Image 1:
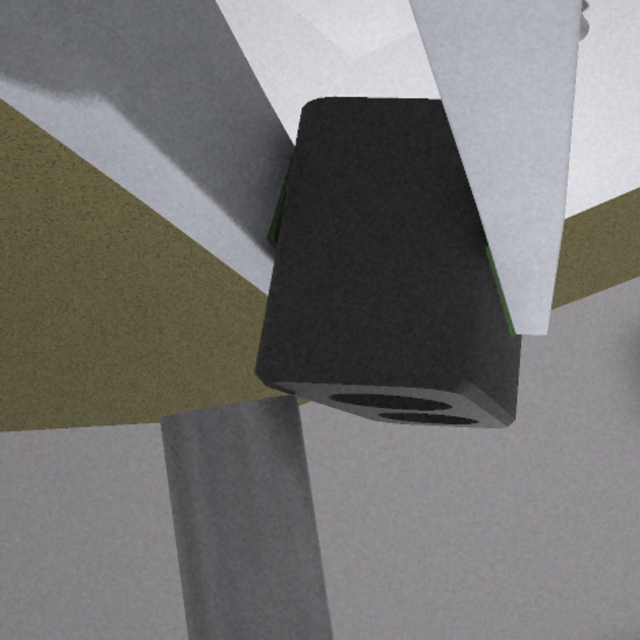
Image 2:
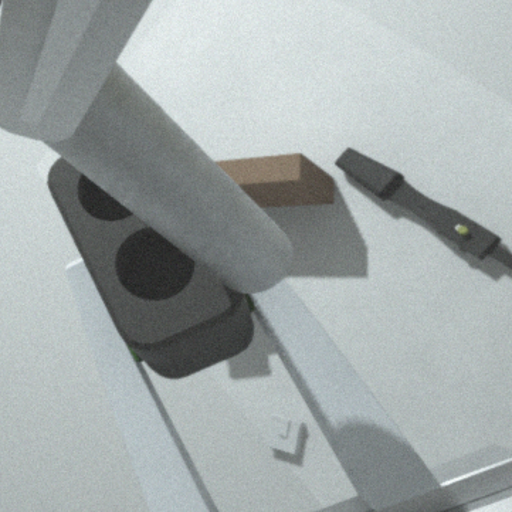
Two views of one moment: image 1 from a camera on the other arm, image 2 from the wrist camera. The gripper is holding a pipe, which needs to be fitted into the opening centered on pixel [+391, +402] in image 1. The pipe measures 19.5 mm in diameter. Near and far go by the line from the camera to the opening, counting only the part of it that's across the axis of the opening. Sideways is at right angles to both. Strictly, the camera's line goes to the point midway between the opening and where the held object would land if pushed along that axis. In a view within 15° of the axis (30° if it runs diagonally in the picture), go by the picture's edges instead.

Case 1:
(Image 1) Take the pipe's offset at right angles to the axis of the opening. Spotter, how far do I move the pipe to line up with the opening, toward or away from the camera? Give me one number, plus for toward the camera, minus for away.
-0.7 mm

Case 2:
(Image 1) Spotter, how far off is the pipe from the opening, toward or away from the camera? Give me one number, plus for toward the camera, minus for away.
+0.7 mm
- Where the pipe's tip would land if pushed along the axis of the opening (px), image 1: (235, 387)

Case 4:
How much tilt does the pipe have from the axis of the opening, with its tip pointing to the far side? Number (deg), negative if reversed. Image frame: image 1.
-4.3

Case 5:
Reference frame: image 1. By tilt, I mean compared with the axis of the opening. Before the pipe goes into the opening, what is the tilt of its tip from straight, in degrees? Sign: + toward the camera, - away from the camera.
+4.3°
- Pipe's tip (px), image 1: (231, 406)
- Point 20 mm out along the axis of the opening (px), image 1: (376, 522)
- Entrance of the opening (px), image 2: (154, 262)
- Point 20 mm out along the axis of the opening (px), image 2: (140, 239)
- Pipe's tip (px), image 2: (252, 256)
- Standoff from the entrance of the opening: 3.0 mm
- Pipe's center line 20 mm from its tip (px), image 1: (249, 532)
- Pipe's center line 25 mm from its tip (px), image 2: (212, 221)
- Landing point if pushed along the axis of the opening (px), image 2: (252, 260)

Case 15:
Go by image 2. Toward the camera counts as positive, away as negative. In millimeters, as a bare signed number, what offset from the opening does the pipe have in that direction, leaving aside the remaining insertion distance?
7.8

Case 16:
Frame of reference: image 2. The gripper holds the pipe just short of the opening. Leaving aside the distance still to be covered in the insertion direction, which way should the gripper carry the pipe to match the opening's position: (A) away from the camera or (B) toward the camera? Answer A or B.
A
